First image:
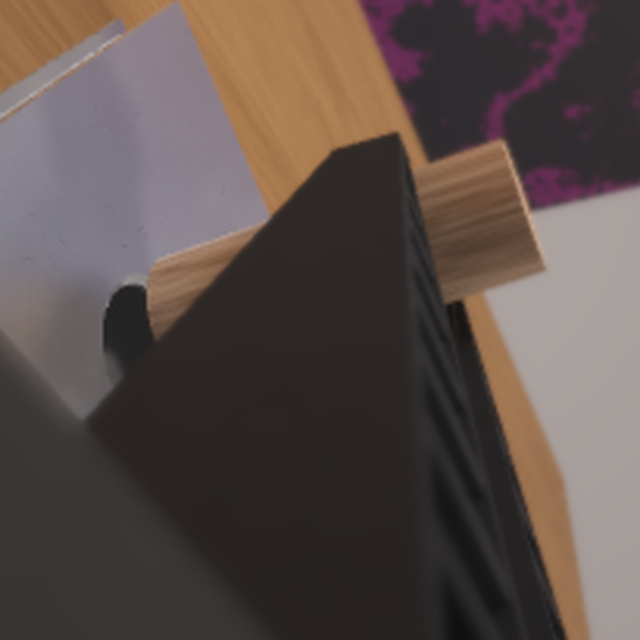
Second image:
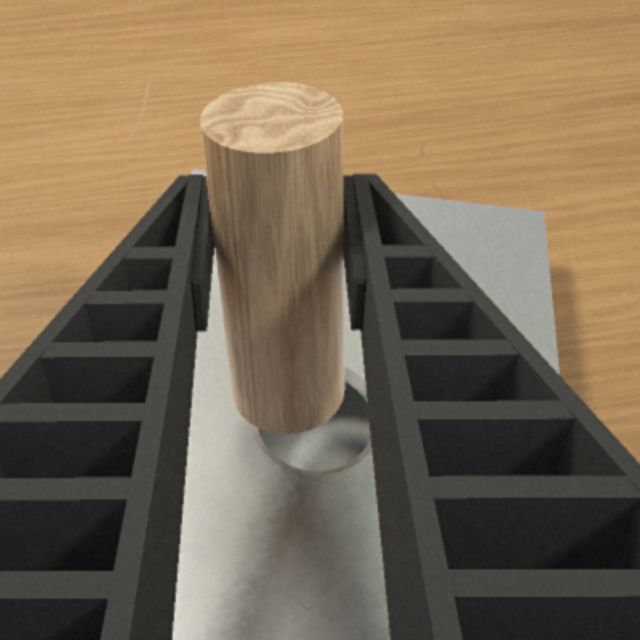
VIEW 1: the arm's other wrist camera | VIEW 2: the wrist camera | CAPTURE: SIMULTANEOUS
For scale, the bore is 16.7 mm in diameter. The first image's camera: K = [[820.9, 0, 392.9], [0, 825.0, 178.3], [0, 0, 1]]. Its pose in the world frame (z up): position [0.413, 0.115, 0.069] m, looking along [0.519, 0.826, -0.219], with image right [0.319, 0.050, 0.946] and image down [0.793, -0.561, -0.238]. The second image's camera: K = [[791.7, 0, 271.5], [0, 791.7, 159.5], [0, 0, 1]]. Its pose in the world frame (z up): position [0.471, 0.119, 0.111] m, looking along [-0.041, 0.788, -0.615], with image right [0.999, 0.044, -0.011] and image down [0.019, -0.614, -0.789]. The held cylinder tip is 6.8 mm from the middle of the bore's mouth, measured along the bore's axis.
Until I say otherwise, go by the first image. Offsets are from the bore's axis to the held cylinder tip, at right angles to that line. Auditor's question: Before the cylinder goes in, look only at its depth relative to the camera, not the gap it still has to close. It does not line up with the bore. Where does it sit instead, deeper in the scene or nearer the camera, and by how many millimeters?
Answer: Nearer the camera, 3 mm

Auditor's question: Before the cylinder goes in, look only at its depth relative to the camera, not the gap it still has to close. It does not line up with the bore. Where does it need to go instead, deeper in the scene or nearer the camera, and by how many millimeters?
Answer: Deeper in the scene, 3 mm

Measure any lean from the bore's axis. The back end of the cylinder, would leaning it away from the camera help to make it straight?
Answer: No

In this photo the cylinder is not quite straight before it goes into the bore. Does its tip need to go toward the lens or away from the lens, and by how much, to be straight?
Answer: Away from the lens, 2°

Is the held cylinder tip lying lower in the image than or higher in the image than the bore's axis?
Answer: Higher

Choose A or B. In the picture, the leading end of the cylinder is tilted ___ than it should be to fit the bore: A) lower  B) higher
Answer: A

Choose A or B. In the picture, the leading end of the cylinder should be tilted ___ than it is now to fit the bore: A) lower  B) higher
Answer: B
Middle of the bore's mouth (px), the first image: (148, 348)
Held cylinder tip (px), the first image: (182, 319)
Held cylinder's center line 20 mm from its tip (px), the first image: (336, 267)
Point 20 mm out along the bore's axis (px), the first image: (296, 316)
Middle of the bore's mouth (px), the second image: (315, 413)
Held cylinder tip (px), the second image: (288, 387)
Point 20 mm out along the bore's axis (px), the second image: (318, 320)
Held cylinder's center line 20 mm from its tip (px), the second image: (281, 275)
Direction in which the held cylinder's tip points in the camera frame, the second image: [0.05, 0.84, 0.54]
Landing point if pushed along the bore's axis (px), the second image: (287, 416)
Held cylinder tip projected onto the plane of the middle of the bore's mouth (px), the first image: (132, 330)

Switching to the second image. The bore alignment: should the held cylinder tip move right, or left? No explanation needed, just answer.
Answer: Right
